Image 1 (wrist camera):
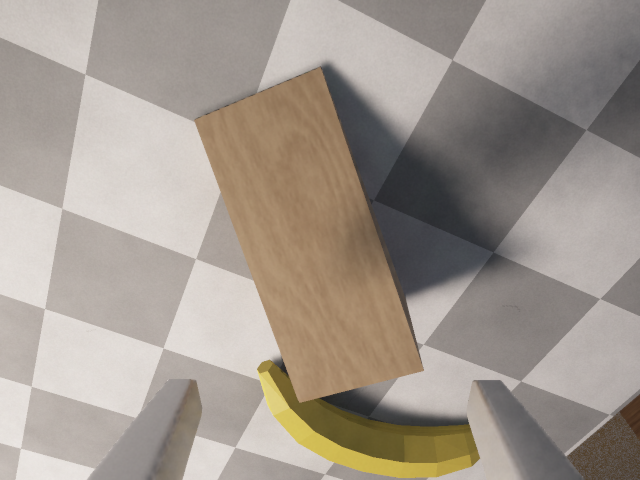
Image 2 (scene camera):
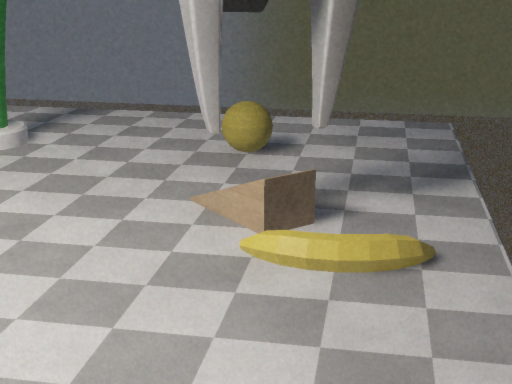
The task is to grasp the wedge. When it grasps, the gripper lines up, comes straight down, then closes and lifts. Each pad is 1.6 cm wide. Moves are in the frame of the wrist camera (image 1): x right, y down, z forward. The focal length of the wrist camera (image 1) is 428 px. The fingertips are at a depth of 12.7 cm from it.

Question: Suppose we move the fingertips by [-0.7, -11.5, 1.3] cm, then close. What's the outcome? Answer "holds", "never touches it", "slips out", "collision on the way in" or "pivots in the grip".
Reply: never touches it

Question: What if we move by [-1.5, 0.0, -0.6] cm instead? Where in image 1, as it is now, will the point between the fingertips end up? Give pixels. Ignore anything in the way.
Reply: [280, 402]

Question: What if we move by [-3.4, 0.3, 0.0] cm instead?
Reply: [219, 404]

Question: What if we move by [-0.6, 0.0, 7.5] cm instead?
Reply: [315, 337]

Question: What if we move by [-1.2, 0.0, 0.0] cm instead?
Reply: [294, 395]

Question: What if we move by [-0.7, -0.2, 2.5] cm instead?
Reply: [310, 364]

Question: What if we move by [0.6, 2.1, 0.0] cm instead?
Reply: [353, 465]
